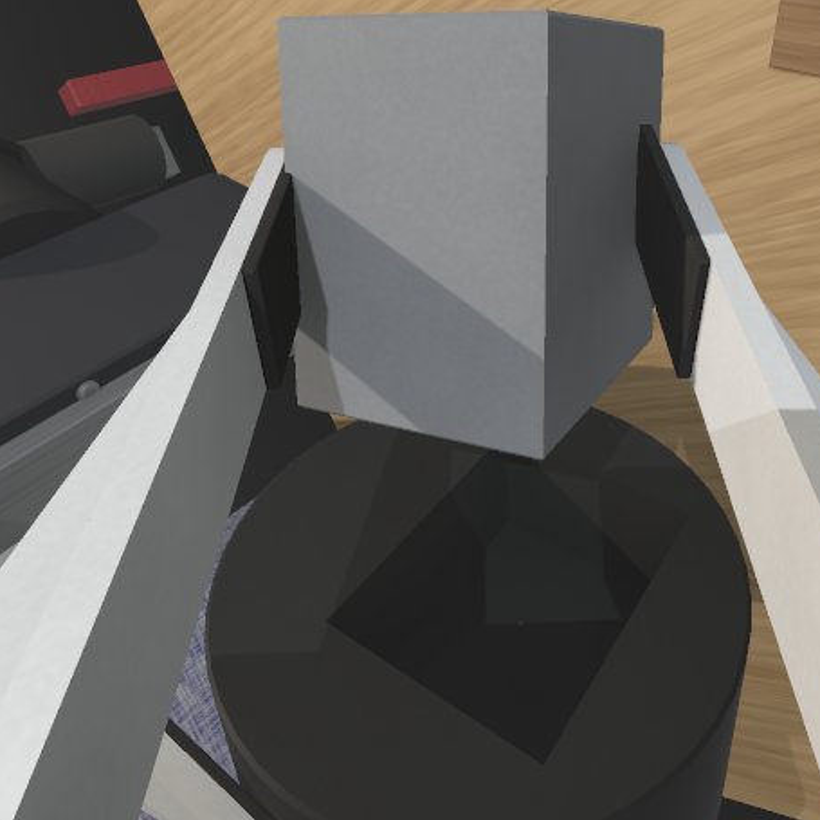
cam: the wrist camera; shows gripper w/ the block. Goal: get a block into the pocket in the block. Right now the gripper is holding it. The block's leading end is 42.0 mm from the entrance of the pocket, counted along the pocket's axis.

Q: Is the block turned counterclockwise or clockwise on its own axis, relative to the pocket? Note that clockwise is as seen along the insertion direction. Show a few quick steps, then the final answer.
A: Across its leading end, its midline runs from (396, 353) to (604, 390)
Matched to the pocket, that would run from (406, 348) to (597, 396)
So it's rolled about 8° counterclockwise
Answer: counterclockwise
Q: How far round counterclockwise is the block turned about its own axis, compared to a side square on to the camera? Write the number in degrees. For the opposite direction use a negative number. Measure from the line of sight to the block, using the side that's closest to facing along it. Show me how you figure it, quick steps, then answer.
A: Across its leading end, its midline runs from (396, 353) to (604, 390)
Square to the camera, that would run from (378, 371) to (609, 370)
So it's rolled about 26° clockwise
Answer: -26
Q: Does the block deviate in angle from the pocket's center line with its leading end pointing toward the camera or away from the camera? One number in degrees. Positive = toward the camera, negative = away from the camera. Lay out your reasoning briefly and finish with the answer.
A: If it were straight, the block would be seen about 53° from end-on
It's seen about 69° from end-on
Its rear end leans 69 - 53 = 16° away from the camera, so its leading end points toward the camera
Answer: 16
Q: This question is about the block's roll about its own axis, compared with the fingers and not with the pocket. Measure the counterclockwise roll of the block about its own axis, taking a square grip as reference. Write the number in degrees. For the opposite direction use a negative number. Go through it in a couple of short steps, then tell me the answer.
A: Across its leading end, its midline runs from (396, 353) to (604, 390)
Square in the fingers, that would run from (378, 372) to (609, 369)
So it's rolled about 28° clockwise
Answer: -28
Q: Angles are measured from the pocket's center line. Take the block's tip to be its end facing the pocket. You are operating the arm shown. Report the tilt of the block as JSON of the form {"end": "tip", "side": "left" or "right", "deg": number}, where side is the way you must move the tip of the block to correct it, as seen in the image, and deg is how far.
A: {"end": "tip", "side": "right", "deg": 2}
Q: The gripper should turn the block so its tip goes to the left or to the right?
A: So the tip goes to the right.
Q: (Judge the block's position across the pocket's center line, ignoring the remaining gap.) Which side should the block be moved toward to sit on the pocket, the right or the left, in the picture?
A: right
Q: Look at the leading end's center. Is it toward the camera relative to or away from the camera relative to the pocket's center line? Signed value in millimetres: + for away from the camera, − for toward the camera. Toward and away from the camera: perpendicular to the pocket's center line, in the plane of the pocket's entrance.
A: 4.8
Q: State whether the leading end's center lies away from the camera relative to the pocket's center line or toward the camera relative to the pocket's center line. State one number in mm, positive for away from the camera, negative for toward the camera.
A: 4.8
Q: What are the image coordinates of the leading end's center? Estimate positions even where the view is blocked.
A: (494, 370)
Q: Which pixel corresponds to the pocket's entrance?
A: (520, 564)
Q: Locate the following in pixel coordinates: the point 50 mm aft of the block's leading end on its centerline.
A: (493, 73)
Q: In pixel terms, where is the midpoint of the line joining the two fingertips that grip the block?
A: (477, 178)
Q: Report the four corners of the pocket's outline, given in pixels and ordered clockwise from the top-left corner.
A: (505, 432), (691, 513), (543, 765), (325, 621)
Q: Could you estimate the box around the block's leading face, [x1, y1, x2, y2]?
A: [303, 314, 648, 460]
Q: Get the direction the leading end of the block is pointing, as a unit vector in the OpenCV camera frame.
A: [0.00, 0.98, 0.20]
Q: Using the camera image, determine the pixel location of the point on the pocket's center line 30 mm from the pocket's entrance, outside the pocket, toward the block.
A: (517, 443)
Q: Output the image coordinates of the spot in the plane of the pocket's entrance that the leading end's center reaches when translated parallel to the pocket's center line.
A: (500, 544)
